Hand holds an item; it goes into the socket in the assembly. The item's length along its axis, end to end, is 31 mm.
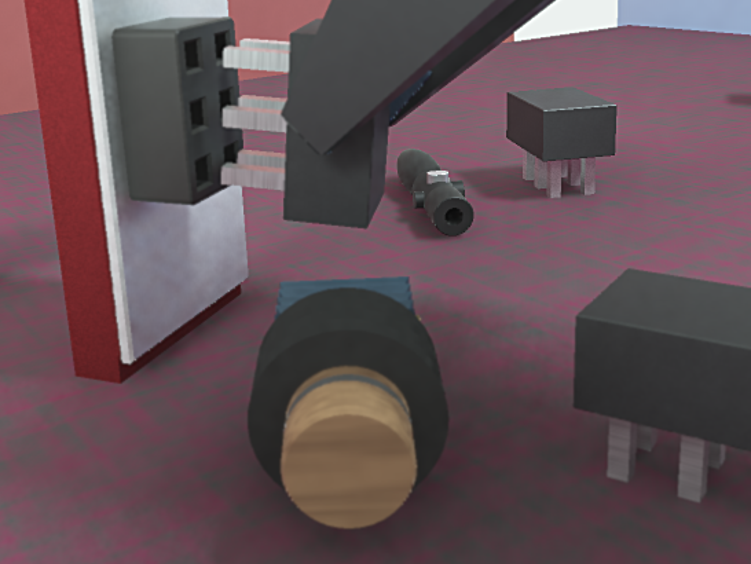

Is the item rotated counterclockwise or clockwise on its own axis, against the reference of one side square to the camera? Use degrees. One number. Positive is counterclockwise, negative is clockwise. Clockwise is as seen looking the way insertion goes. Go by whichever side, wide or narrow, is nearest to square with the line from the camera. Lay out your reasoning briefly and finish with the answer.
Across its leading end, its midline runs from (232, 174) to (234, 43)
Square to the camera, that would run from (228, 176) to (238, 42)
So it's rolled about 13° counterclockwise
Answer: 13
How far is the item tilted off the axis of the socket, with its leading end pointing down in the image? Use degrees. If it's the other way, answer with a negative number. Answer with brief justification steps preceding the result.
Leading end at (233, 110)
30 mm back along its center line: (376, 123)
If it were straight, that would be at (368, 114)
The difference has a component of 7.9 px down in the image
At about 5.06 px/mm, that's 7.9 / 5.06 = 1.6 mm
Its rear end leans asin(1.6 / 30) = 3° that way, so its leading end points up in the image
Answer: -3
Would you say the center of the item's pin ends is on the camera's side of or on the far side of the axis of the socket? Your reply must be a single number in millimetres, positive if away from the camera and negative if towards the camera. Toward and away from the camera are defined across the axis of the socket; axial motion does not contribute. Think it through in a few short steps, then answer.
Leading end at (233, 110), socket at (213, 109)
Gap along the axis ≈ 4.6 mm
Pushed straight in, it lands at (213, 109)
Its miss has a component of 0.0 px away from the camera
Scale that way ≈ 2.4 px/mm
Offset = 0.0 / 2.4 = 0.0 mm
Answer: 0.0
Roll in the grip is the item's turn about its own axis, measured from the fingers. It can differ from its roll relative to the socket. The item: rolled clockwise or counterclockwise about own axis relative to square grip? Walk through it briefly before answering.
Across its leading end, its midline runs from (232, 174) to (234, 43)
Square in the fingers, that would run from (231, 175) to (235, 42)
So it's rolled about 2° counterclockwise
Answer: counterclockwise
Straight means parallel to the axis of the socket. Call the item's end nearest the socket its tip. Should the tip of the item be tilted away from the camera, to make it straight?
Yes
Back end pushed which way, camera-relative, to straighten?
Toward the camera.
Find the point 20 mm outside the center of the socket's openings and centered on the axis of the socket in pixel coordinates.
(300, 112)
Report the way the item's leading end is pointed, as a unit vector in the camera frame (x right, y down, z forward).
[-0.98, -0.10, 0.16]
